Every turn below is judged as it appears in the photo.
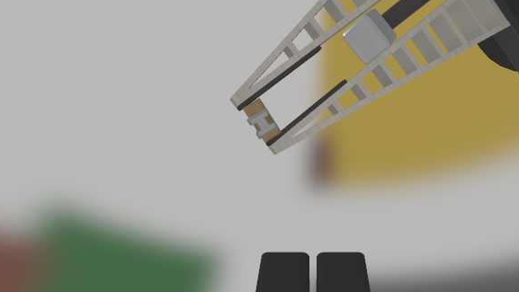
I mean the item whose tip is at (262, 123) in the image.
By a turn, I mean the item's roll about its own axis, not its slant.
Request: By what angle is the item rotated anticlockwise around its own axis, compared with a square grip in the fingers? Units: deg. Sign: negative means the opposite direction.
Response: -6

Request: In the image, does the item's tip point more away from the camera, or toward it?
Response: Toward
